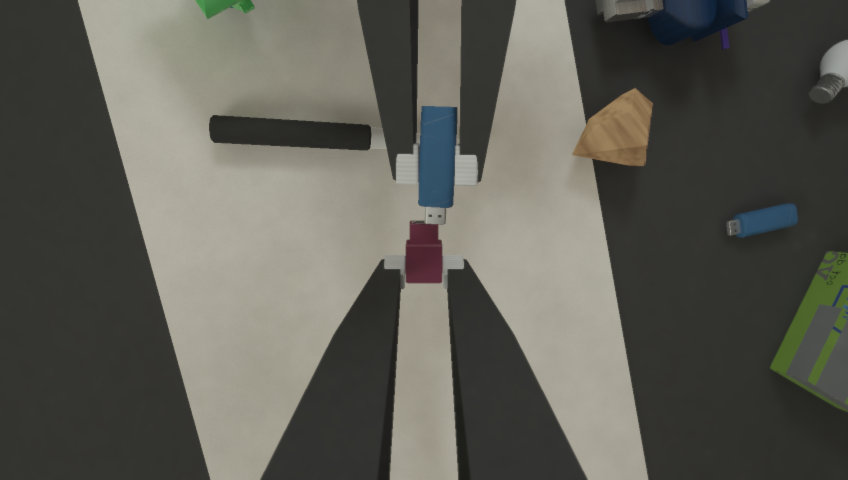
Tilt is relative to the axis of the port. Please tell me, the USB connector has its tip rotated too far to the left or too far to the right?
Too far to the left.
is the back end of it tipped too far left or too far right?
right
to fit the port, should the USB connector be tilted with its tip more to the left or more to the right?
right
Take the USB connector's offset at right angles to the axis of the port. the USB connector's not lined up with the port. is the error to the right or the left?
to the right
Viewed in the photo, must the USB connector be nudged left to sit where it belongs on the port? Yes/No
Yes
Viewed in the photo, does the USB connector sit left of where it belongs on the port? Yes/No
No
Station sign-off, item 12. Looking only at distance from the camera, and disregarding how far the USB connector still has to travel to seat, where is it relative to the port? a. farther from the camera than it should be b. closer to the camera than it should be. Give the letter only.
b
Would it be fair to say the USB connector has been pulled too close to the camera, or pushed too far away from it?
pulled
